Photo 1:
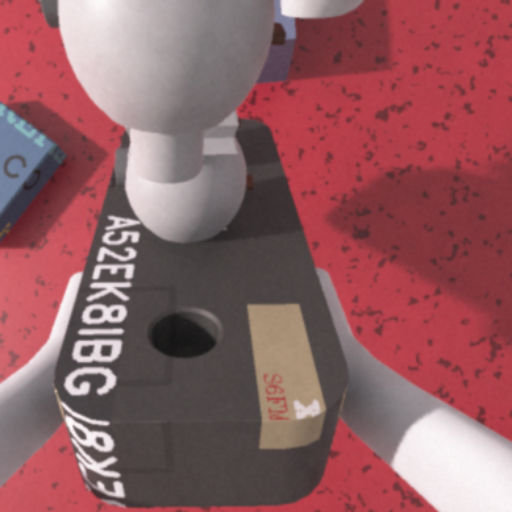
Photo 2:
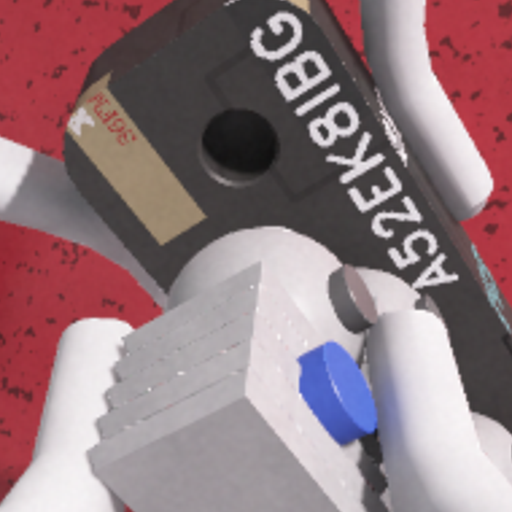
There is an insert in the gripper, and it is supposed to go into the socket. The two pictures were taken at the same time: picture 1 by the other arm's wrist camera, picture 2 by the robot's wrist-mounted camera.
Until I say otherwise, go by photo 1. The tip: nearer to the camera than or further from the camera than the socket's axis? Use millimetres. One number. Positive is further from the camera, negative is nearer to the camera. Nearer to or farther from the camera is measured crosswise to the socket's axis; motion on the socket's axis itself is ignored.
+4.6

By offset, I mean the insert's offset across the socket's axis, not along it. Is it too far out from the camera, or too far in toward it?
Too far out from the camera, 4.6 mm.

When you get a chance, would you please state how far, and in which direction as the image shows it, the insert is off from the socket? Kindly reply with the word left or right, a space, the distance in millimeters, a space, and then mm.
left 1.0 mm

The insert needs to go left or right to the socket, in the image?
Right

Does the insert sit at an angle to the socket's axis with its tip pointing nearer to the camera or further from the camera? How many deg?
Further, 2°

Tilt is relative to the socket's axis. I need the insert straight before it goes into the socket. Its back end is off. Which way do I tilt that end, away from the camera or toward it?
Away from the camera.

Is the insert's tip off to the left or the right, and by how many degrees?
The left, 3°

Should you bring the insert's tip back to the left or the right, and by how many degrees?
The right, 3°

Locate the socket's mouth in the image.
(185, 331)

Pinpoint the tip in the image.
(167, 167)

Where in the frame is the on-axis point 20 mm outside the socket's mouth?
(178, 166)

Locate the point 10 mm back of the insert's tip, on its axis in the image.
(167, 59)

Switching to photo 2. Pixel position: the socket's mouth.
(238, 148)

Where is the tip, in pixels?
(273, 257)

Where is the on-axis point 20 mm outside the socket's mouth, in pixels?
(234, 239)

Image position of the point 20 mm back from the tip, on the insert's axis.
(258, 381)

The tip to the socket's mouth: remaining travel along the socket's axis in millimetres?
17.9 mm

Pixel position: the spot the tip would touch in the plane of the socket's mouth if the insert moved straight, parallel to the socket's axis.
(271, 175)

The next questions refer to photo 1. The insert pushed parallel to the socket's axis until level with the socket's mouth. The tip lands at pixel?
(175, 306)

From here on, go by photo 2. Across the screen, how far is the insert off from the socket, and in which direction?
3.6 mm to the right

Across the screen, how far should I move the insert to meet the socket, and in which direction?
3.6 mm to the left
